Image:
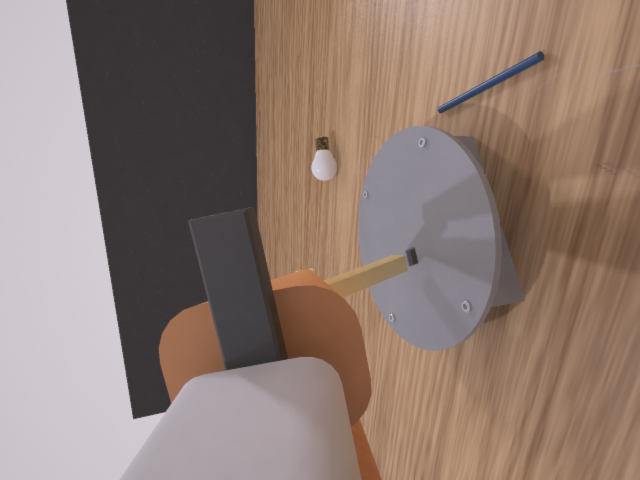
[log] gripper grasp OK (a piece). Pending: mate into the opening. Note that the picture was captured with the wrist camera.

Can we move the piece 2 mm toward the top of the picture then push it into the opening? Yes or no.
No. Tilt the piece's tail end 11° toward the top of the picture and 14° to the far side, pivoting on its tip. Roll it 19° counterclockwise, as seen from its tail end. Then make that move, and push it straight in.
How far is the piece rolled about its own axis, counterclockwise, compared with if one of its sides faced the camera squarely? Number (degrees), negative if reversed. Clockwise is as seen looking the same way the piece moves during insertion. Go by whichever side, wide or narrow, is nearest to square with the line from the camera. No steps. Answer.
-20
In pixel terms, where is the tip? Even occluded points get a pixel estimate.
x=401, y=262
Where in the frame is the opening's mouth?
x=411, y=256
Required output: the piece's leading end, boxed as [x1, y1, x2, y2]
[394, 255, 407, 270]
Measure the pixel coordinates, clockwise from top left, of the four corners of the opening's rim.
x=405, y=251, x=414, y=246, x=417, y=263, x=408, y=266
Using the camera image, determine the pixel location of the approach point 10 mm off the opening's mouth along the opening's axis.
x=395, y=258
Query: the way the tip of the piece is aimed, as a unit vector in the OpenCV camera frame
[0.80, -0.22, 0.55]
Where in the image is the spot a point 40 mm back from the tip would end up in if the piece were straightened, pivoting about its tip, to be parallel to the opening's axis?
x=332, y=270
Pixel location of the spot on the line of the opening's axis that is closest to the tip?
x=400, y=258
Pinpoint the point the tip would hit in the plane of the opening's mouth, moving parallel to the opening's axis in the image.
x=412, y=261
